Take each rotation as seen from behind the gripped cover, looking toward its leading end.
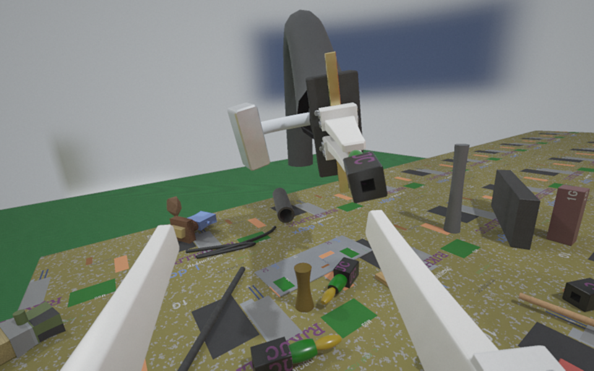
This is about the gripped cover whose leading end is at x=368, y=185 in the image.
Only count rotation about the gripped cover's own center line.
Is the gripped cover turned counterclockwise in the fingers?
no
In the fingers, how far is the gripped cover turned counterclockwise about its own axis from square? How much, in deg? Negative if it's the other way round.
-6
